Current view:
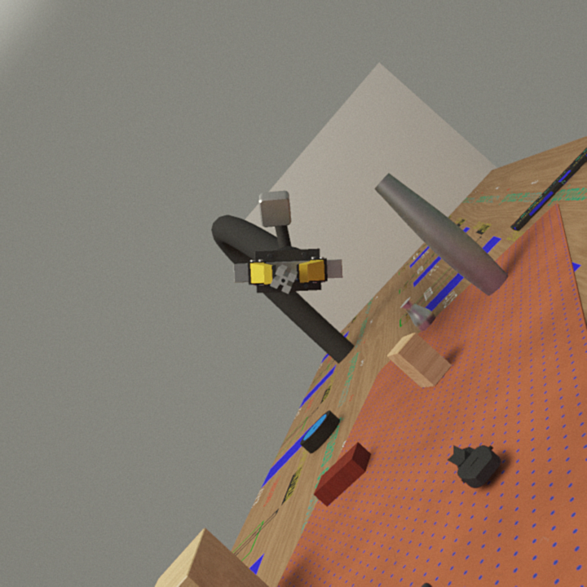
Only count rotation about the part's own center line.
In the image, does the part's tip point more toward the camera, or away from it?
Toward

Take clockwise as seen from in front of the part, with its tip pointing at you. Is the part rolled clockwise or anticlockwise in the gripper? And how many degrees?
Clockwise, 27°
